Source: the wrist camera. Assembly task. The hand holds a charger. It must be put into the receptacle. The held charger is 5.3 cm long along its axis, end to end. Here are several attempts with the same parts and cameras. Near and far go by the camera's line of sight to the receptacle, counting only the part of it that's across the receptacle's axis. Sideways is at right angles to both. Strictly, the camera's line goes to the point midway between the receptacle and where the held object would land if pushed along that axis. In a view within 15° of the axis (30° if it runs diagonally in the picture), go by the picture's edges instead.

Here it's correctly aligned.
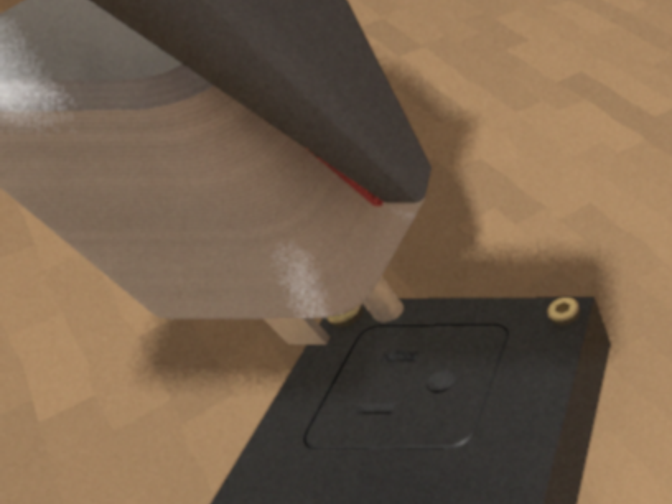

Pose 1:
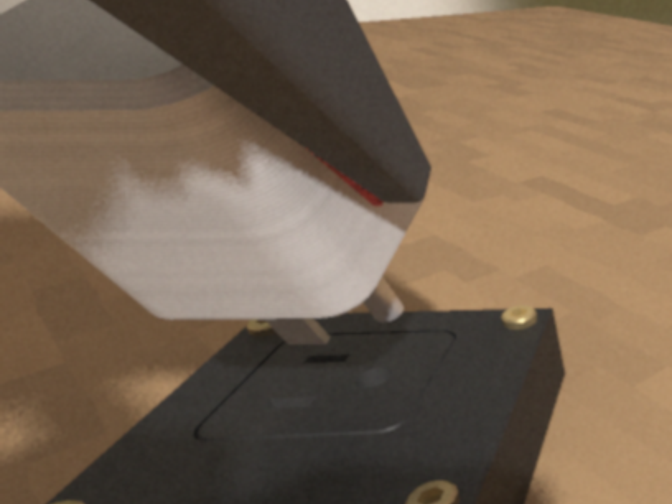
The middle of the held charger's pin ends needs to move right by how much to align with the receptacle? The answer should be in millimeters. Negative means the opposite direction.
-6
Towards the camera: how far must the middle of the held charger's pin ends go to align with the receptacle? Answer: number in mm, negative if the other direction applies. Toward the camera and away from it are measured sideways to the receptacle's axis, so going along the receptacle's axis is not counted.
1
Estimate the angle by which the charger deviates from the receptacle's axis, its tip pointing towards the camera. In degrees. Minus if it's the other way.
-12.7
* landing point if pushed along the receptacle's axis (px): (376, 364)
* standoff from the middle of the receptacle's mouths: 11 mm

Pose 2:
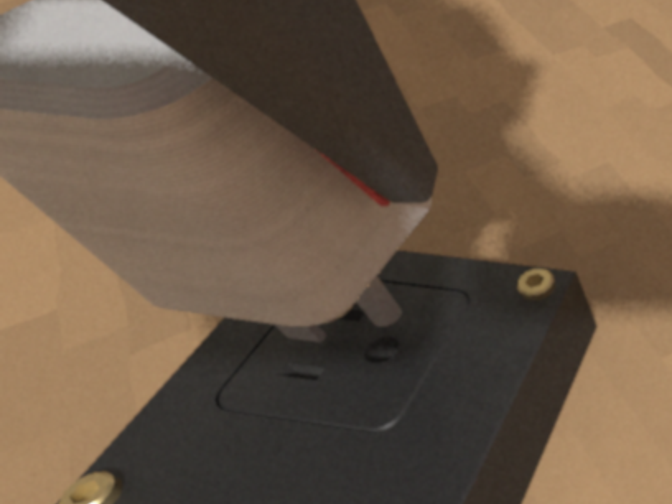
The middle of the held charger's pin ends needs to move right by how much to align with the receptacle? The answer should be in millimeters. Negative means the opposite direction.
-4
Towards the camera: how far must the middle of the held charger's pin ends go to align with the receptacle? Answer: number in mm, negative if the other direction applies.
3
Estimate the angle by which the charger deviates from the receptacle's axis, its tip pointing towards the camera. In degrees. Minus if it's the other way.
1.4
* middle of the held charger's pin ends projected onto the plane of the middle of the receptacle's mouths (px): (365, 322)
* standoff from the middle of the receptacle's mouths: 3 mm

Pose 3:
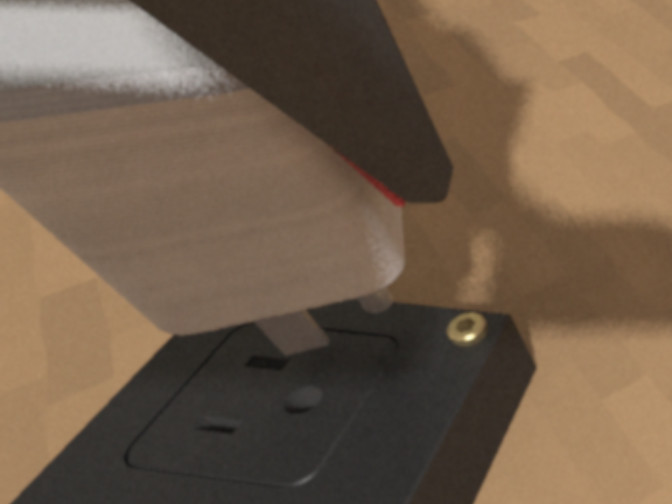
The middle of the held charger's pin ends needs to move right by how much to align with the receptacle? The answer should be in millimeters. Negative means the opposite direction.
-16
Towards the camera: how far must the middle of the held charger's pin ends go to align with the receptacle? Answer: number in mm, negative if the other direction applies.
1
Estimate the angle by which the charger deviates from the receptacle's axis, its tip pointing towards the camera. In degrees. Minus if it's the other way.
-2.4
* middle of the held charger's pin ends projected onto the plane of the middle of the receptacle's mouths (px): (361, 335)
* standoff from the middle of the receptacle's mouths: 6 mm
